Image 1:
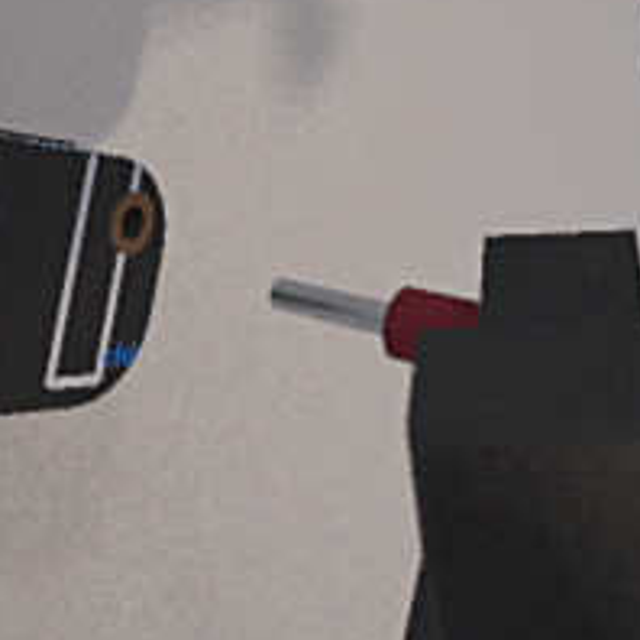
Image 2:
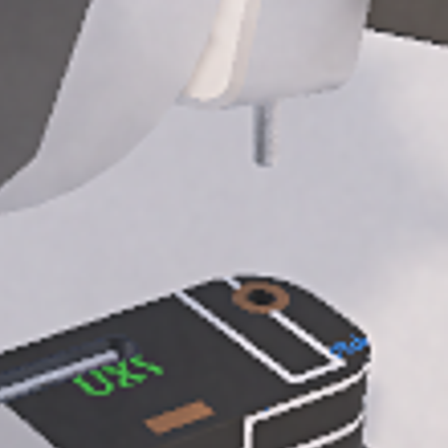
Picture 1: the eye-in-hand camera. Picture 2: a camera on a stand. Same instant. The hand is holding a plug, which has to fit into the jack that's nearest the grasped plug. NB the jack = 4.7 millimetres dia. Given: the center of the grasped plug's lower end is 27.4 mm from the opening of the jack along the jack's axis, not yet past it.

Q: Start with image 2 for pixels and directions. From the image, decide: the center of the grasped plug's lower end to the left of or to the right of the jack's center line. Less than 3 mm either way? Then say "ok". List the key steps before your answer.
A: Tip at (265, 162), jack at (261, 297)
Gap along the axis ≈ 27.4 mm
Pushed straight in, it lands at (254, 318)
Its miss has a component of 5.2 px to the left
Scale that way ≈ 6.56 px/mm
Offset = 5.2 / 6.56 = 0.8 mm
So: ok
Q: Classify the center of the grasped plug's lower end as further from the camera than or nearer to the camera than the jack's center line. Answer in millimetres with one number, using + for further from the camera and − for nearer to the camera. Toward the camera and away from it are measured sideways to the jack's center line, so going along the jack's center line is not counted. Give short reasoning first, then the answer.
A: Image 2: tip at (265, 162), jack at (261, 297)
Image 1: tip at (275, 293), jack at (132, 222)
Let g be the gap along the axis, d the offset away from image 2's camera, and s the offset to the right in image 2
s ≈ -0.8 mm
In image 2 it looks 20.0 mm out along the axis: 0.85 g + 0.53 d = 20.0
In image 1 it looks 4.6 mm across the axis (down is positive): -0.82 d + 0.57 s = 4.6
Solving: g = 27.4 mm, d = -6.2 mm
So: -6.2
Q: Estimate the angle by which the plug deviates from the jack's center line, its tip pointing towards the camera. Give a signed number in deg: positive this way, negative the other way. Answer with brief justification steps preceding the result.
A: Tip at (265, 162)
10 mm back along its center line: (266, 104)
If it were straight, that would be at (269, 103)
The difference has a component of 0.9 px nearer to the camera
At about 3.27 px/mm, that's 0.9 / 3.27 = 0.3 mm
Its rear end leans asin(0.3 / 10) = 2° that way, so its tip points further from the camera
So: -2
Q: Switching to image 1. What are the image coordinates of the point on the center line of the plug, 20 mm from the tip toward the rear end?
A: (417, 326)
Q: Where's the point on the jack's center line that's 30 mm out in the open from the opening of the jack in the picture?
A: (319, 263)
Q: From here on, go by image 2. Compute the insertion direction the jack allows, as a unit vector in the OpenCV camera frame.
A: [-0.02, 0.86, 0.51]
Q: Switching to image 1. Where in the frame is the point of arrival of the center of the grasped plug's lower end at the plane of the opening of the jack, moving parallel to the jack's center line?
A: (103, 253)
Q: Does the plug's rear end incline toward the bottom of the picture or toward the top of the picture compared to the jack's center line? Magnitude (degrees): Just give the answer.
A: 0 degrees
